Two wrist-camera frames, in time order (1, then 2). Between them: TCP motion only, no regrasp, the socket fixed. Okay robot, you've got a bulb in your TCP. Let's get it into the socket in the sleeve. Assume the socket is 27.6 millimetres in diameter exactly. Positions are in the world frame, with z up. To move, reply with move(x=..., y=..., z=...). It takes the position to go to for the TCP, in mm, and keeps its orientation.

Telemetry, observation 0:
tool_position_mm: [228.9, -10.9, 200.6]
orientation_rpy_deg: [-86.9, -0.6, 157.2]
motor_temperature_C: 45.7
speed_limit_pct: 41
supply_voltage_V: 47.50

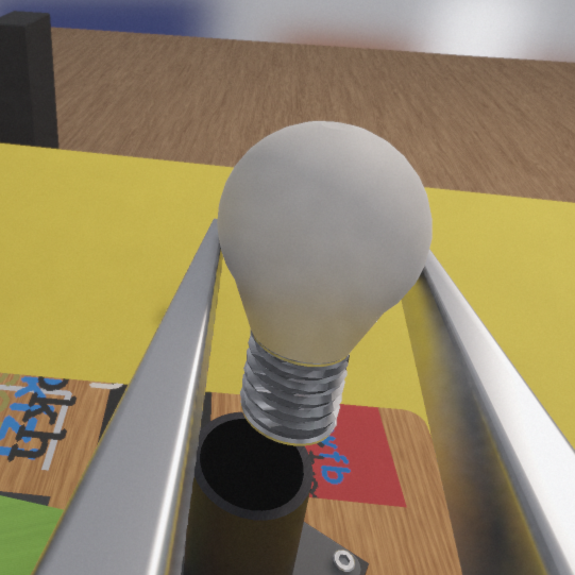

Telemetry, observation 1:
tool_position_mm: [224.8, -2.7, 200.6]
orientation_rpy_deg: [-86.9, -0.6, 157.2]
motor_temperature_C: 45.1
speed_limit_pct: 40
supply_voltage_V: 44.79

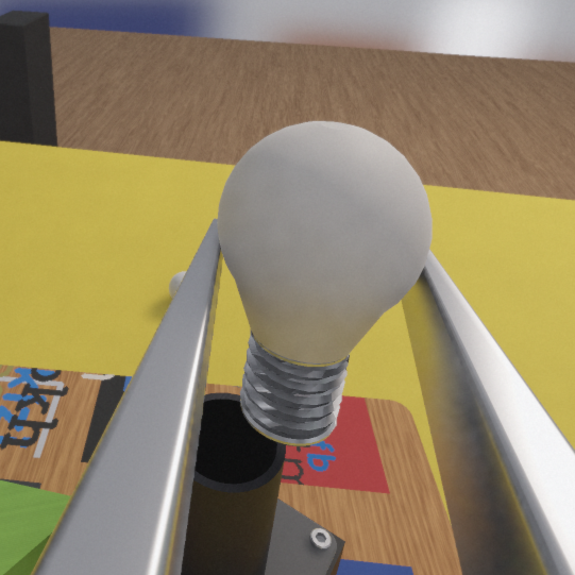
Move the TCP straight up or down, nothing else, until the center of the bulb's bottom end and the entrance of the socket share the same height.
move(x=224.8, y=-2.7, z=189.5)
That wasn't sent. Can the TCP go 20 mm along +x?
move(x=244.8, y=-2.7, z=200.6)
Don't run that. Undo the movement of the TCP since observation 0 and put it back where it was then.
move(x=228.9, y=-10.9, z=200.6)
